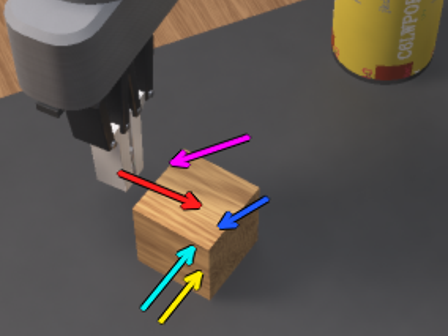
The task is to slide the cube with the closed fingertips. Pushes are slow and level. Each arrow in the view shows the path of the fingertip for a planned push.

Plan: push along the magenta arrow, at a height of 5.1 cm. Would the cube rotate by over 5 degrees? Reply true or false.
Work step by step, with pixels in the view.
The push goes from [247, 137] to [173, 162].
In the view, it goes mostly left.
The center of mass is at [197, 224]. Projected to the push's height, it's at [196, 202].
The push's line passes above the center of mass.
Pushing left, above the center of mass, turns it counterclockwise.
Answer: true
